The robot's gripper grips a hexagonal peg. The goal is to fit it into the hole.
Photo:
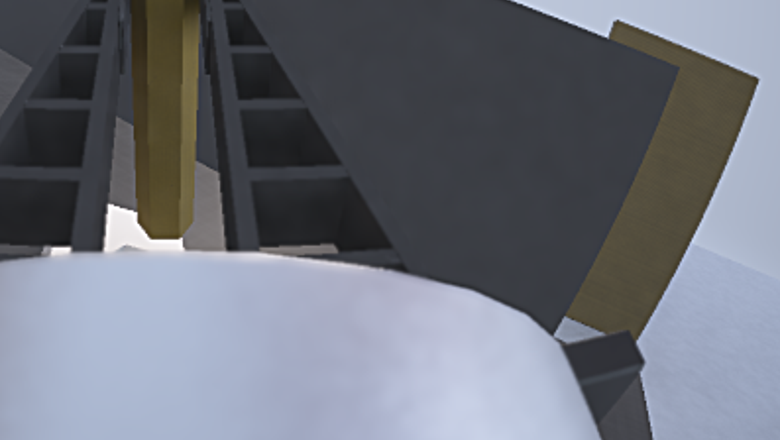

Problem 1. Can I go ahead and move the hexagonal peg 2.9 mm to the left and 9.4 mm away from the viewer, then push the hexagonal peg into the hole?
Not yet. That move goes the wrong way. Swing the hexagonal peg's top 15 deg to the right and 23 deg away from the viewer, pivoting on its tip. Shift the hexagonal peg 2.9 mm to the left and 9.4 mm toward the viewer. Then slide it straight in.
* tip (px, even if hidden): (165, 224)
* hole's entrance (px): (139, 260)
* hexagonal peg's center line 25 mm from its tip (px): (165, 160)
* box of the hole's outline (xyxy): [113, 245, 165, 276]
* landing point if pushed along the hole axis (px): (154, 250)
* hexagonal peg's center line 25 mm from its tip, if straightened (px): (194, 149)
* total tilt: 27 deg
